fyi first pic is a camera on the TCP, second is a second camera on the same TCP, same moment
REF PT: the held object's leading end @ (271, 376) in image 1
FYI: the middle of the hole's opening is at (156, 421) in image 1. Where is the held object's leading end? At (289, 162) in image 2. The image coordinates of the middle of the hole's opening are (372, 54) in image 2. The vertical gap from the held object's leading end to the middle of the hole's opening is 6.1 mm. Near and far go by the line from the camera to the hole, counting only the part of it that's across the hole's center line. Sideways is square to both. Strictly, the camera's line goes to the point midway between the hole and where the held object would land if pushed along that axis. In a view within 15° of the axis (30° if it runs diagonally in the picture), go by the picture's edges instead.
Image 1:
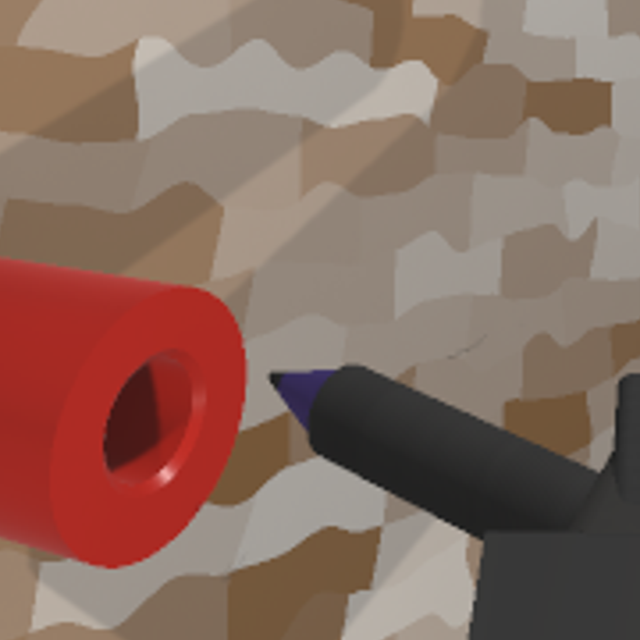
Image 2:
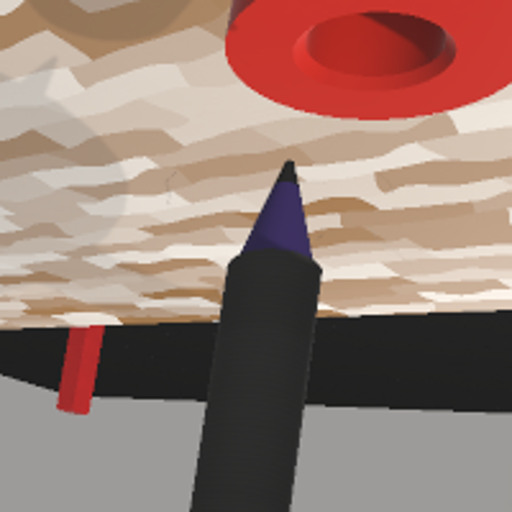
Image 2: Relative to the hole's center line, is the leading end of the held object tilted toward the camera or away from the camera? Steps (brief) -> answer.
If it were straight, the held object would be seen about 68° from end-on
It's seen about 58° from end-on
Its back end leans 68 - 58 = 10° toward the camera, so its leading end points away from the camera
Final answer: Away
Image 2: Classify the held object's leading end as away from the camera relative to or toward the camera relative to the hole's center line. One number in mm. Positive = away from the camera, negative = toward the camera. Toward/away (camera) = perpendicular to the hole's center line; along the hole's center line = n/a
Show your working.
Image 2: leading end at (289, 162), hole at (372, 54)
Image 1: leading end at (271, 376), hole at (156, 421)
Let g be the gap along the axis, d the offset away from image 2's camera, and s the offset to the right in image 2
s ≈ -5.1 mm
In image 2 it looks 8.8 mm out along the axis: 0.89 g + 0.46 d + 0.01 s = 8.8
In image 1 it looks -5.8 mm across the axis (down is positive): -0.96 d - 0.27 s = -5.8
Solving: g = 6.1 mm, d = 7.5 mm
Final answer: 7.5
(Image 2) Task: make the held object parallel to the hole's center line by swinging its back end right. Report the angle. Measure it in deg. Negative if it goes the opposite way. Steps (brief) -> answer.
Leading end at (289, 162)
20 mm back along its center line: (259, 373)
If it were straight, that would be at (250, 383)
The difference has a component of 8.0 px right
At about 11.76 px/mm, that's 8.0 / 11.76 = 0.7 mm
Its back end leans asin(0.7 / 20) = 2° that way, so its leading end points left
Final answer: -2
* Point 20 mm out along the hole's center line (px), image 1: (316, 456)
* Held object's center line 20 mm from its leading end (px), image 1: (409, 443)
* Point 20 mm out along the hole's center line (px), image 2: (328, 300)
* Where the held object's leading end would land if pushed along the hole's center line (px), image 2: (301, 95)
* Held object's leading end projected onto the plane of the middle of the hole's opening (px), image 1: (226, 367)
